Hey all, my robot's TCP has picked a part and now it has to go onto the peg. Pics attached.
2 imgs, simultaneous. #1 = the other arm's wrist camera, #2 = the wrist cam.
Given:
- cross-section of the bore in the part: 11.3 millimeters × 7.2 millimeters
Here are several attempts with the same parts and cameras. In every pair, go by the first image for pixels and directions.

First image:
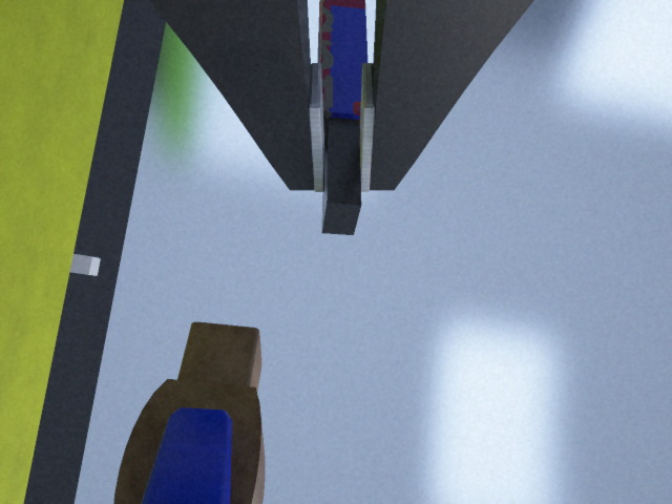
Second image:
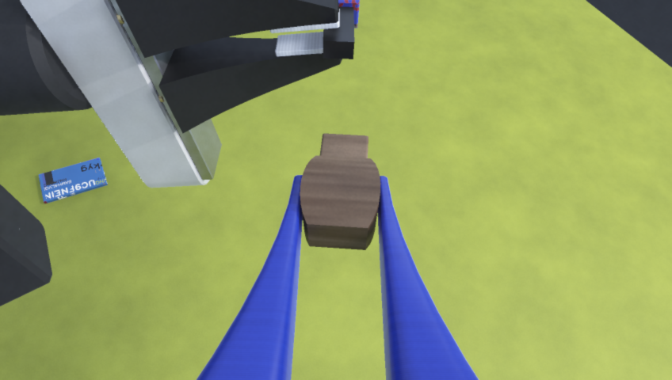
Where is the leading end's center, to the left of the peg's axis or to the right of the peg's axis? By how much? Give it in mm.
Left, 20.2 mm
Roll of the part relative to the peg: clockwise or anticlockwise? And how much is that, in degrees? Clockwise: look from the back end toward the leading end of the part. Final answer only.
Anticlockwise, 2°
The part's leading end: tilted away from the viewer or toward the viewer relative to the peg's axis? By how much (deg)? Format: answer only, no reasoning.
Away, 4°
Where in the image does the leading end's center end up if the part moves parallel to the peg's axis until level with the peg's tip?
(243, 222)

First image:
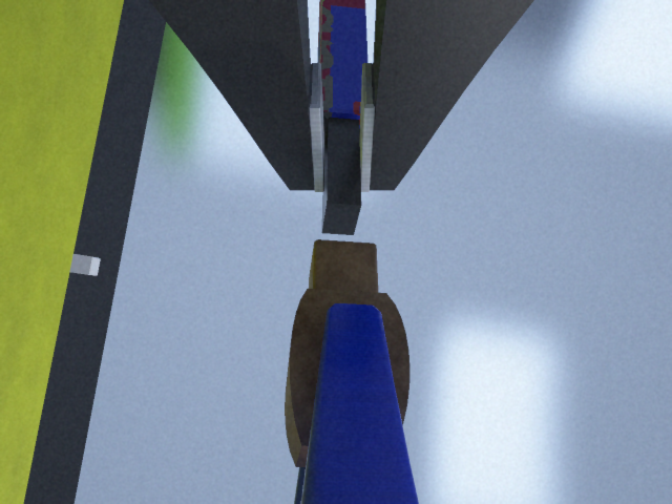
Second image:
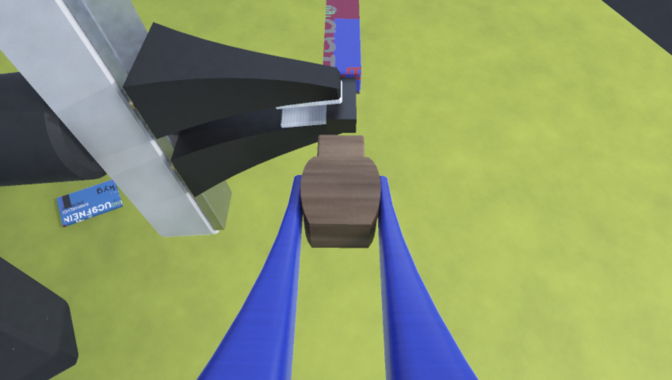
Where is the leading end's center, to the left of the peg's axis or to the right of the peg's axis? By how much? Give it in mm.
0.0 mm
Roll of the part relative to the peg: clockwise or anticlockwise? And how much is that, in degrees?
0°
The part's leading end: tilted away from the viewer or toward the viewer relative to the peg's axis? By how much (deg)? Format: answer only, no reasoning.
0°
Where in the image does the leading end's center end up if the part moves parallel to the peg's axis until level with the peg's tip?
(340, 219)

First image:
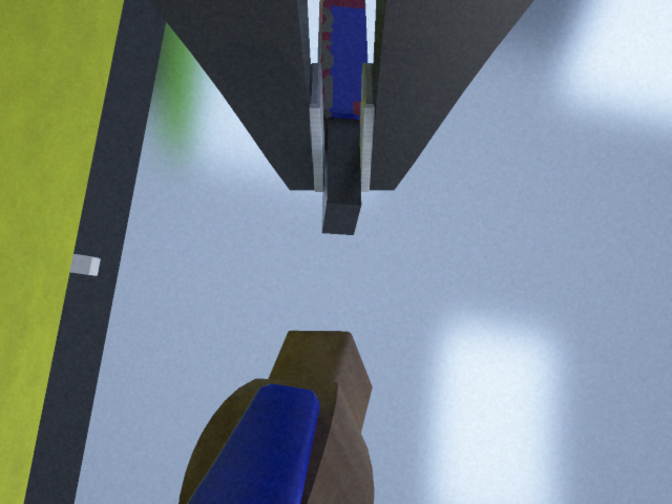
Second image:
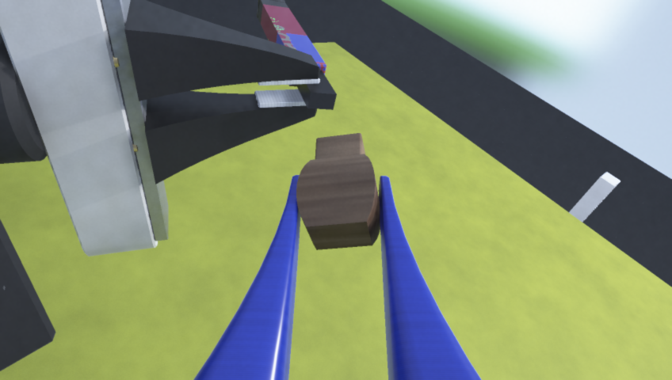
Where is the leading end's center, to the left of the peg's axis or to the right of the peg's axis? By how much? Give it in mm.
Left, 1.7 mm
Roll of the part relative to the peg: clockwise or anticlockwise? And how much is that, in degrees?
Anticlockwise, 25°
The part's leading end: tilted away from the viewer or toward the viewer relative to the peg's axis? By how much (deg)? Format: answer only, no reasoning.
Away, 16°
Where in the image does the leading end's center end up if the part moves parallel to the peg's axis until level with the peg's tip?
(332, 216)

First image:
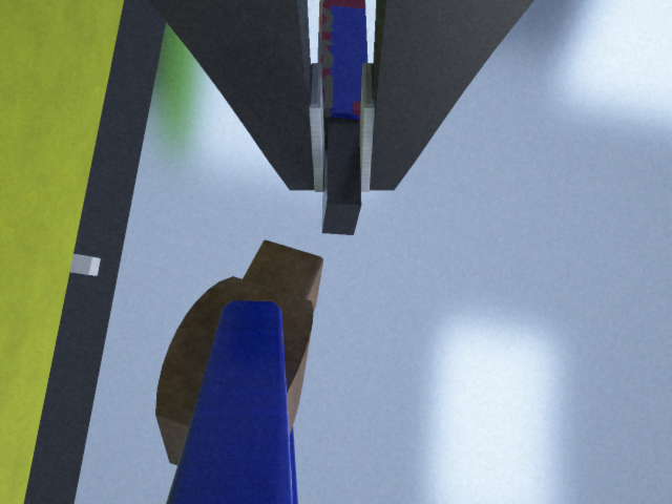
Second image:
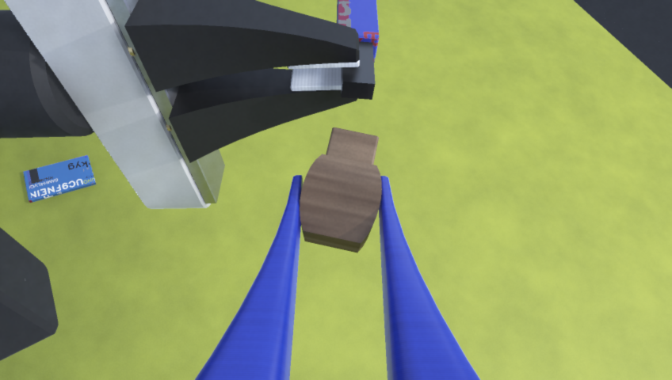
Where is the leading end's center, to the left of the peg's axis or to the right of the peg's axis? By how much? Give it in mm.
Left, 9.6 mm
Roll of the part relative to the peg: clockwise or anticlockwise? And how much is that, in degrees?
Anticlockwise, 1°
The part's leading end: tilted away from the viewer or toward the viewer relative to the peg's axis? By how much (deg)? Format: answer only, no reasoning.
Away, 12°
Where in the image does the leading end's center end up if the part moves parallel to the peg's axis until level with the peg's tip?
(294, 216)

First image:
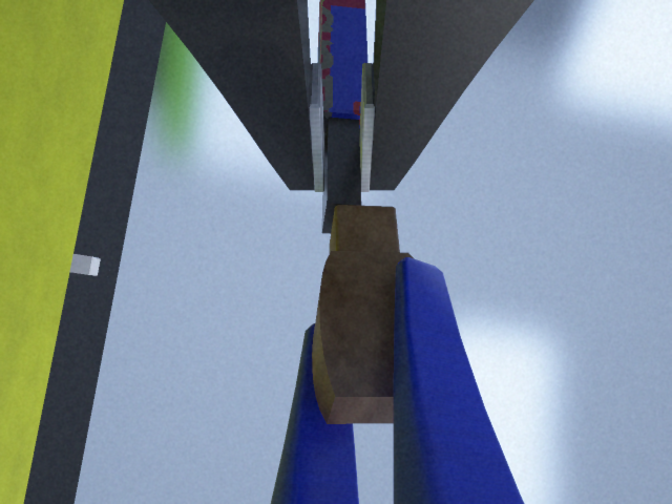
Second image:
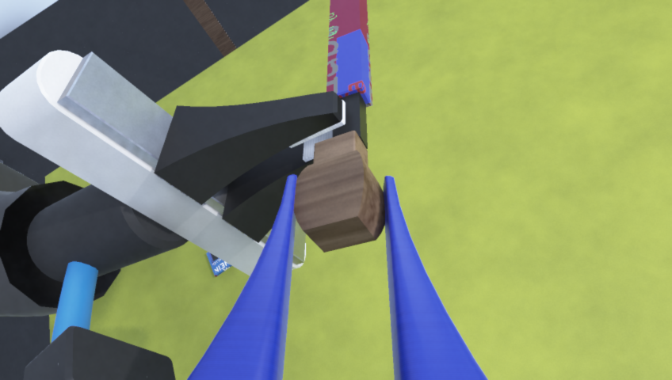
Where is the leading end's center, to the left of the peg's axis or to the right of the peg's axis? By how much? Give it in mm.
Right, 4.0 mm
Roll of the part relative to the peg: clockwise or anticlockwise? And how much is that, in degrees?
Anticlockwise, 1°
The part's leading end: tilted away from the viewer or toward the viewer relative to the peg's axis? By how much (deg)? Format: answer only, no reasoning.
Toward, 1°
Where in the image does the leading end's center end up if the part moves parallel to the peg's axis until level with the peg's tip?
(360, 216)

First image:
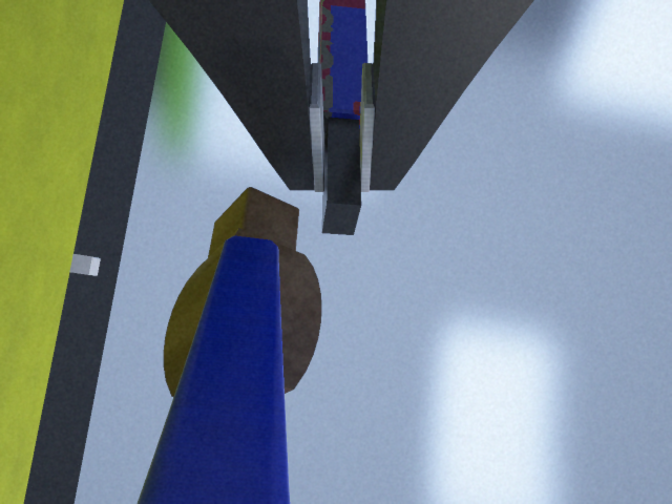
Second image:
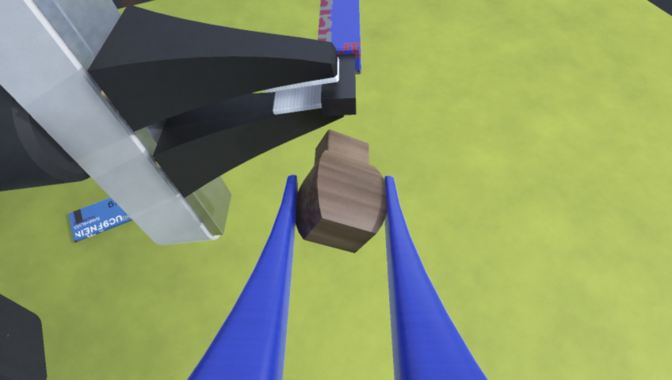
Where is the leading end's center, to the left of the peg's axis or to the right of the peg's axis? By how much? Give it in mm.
Left, 17.4 mm
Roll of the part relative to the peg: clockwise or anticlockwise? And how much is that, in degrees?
Clockwise, 30°
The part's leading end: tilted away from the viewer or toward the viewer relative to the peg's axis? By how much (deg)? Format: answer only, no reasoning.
Away, 1°
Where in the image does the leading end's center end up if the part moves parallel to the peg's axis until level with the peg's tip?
(256, 214)
